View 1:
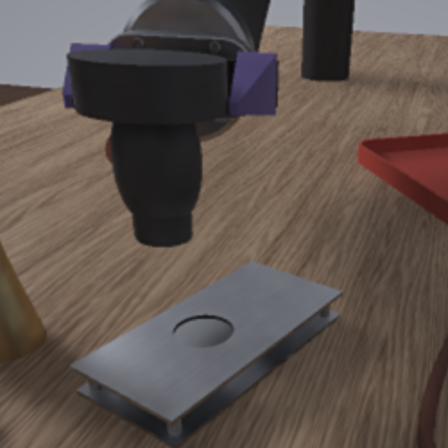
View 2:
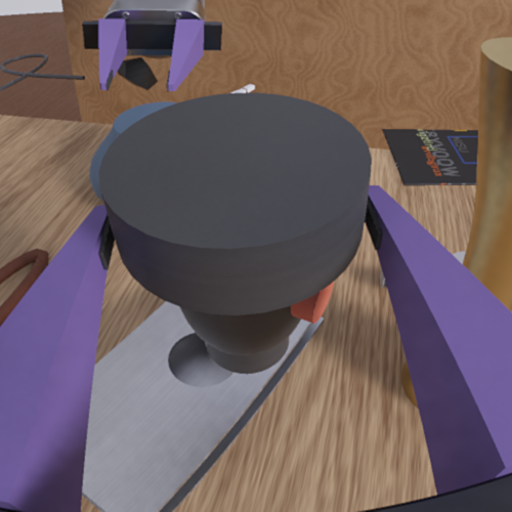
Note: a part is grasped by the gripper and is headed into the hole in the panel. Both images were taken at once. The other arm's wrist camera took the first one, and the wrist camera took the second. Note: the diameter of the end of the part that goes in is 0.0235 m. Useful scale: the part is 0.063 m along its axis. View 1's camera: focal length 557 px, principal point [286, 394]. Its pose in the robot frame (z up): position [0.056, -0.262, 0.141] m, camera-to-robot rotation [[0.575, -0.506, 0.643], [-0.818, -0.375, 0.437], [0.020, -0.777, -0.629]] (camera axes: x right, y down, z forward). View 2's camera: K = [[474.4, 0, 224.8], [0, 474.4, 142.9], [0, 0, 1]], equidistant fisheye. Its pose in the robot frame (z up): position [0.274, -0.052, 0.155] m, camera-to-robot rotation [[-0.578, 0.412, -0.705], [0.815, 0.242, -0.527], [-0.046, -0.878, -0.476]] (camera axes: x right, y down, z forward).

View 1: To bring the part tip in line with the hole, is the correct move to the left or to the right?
Right
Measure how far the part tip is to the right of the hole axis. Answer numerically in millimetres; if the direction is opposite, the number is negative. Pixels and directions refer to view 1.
-12.0
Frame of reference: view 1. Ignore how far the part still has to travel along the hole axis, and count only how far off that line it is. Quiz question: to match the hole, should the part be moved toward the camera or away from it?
Toward it
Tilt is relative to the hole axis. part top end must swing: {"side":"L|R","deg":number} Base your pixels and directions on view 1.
{"side":"L","deg":2.0}
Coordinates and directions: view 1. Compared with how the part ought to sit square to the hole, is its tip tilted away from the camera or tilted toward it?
Toward it
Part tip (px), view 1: [164, 237]
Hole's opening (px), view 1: [203, 330]
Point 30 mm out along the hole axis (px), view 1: [197, 264]
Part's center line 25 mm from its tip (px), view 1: [158, 173]
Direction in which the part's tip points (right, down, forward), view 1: [-0.05, 0.81, 0.58]
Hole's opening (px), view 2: [203, 358]
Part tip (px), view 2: [247, 340]
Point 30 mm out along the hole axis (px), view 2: [195, 303]
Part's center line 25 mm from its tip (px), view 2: [243, 283]
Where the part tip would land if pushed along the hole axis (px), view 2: [248, 398]
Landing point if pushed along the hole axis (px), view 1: [172, 308]
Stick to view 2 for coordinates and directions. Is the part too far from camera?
No
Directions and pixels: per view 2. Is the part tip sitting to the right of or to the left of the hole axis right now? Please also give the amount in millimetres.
14.3 mm right
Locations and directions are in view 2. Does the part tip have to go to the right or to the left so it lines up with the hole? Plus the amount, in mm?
14.3 mm left
